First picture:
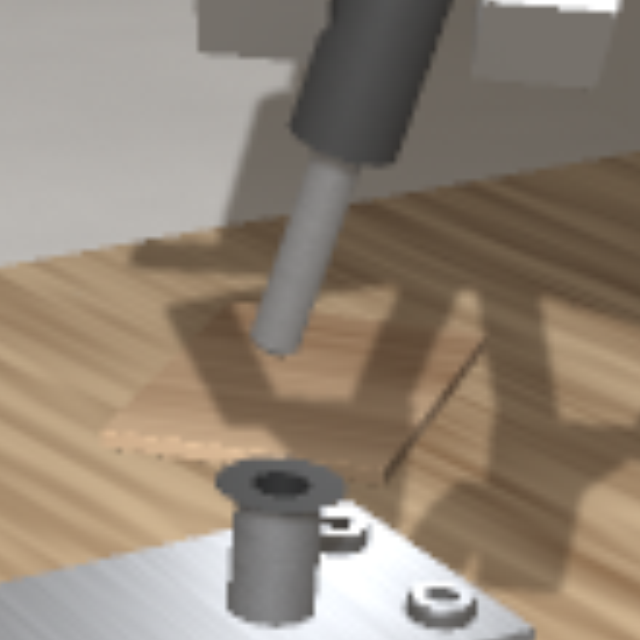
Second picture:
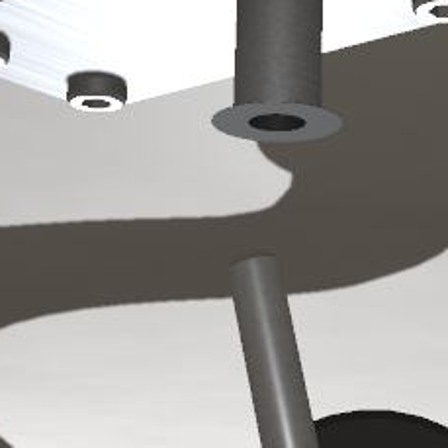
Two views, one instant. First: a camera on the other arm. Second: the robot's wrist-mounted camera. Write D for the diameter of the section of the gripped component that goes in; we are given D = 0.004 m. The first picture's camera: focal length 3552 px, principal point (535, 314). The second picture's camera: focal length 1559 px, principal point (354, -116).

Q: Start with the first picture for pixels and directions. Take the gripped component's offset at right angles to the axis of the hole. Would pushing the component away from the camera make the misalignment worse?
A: Yes
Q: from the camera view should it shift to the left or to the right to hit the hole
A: to the right
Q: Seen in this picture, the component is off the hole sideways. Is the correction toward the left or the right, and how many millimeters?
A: Toward the right, 1.6 mm
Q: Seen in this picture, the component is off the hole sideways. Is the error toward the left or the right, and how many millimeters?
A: Toward the left, 1.6 mm
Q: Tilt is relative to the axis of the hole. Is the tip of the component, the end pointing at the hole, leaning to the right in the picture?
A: No
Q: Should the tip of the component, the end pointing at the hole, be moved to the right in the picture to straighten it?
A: Yes
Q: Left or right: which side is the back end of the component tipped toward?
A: Right
